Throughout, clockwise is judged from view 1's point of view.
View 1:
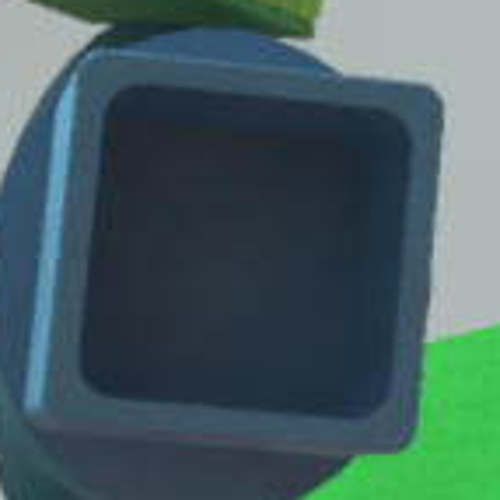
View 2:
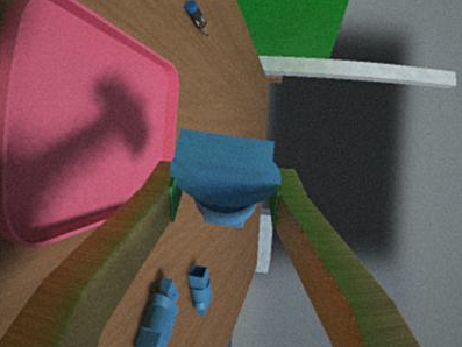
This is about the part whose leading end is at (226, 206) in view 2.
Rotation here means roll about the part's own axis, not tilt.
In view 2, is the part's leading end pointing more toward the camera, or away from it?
away

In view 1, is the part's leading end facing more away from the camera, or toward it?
toward

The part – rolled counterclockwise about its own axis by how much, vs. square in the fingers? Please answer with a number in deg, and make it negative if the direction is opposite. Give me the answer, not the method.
5
